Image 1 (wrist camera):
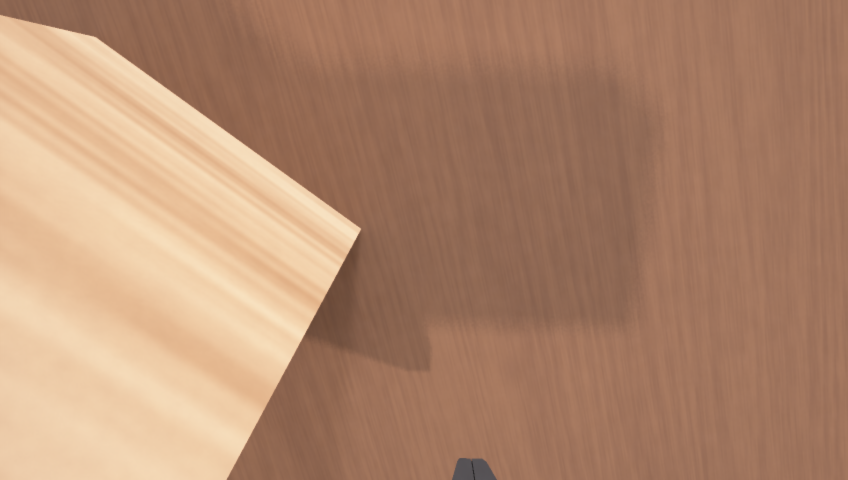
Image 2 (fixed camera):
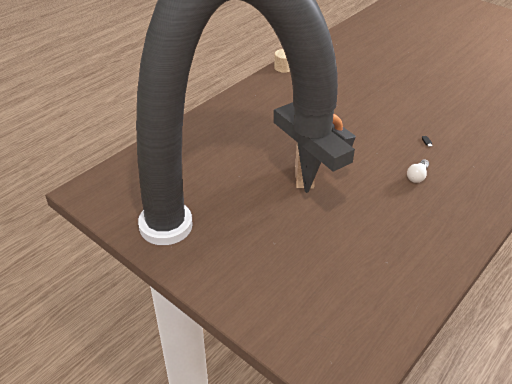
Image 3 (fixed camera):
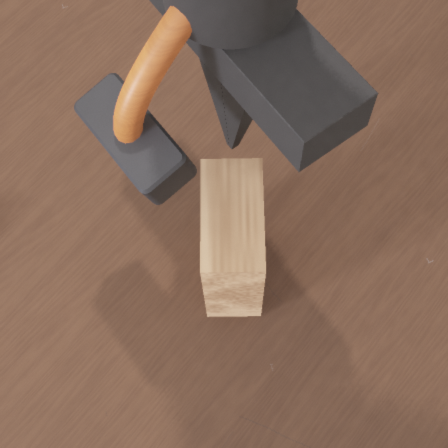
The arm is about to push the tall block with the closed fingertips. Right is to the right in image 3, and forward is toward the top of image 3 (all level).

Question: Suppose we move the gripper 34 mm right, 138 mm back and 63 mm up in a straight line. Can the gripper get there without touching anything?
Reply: No
